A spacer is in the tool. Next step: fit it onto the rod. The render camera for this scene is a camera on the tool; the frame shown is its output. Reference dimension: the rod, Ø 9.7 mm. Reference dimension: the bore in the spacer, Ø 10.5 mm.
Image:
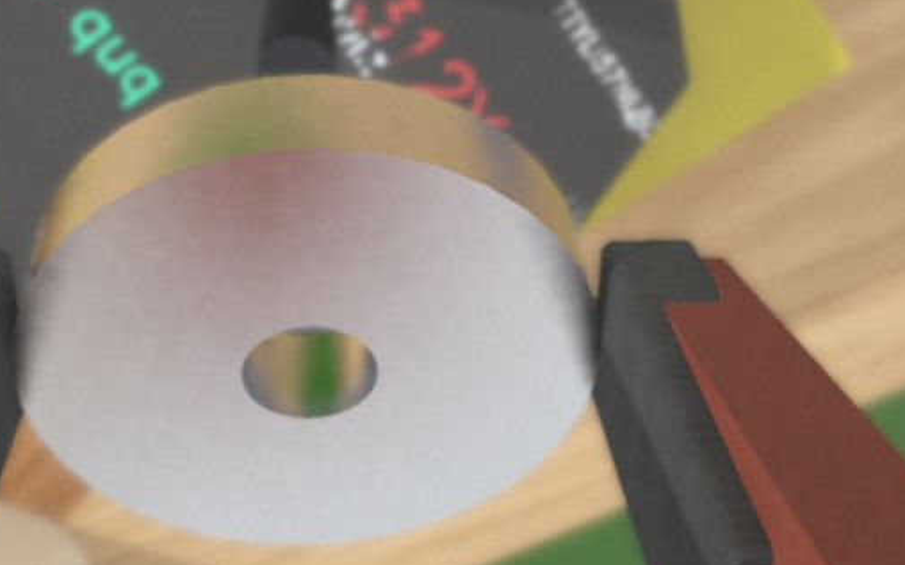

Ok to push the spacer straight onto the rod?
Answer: Not yet. Swing the spacer's tail end 13.2° to the near side, pivoting on its leading end. Shift the spacer 2 mm left. Then slide it straight on.
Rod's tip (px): [296, 74]
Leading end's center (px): [308, 292]
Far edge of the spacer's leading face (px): [300, 461]
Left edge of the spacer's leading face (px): [33, 291]
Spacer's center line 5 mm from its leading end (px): [309, 338]
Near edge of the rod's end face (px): [297, 36]
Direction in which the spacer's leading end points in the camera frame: [-0.05, -0.57, 0.82]
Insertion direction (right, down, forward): [-0.03, -0.37, 0.93]
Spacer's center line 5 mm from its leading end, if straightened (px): [308, 327]
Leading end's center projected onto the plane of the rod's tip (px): [312, 73]
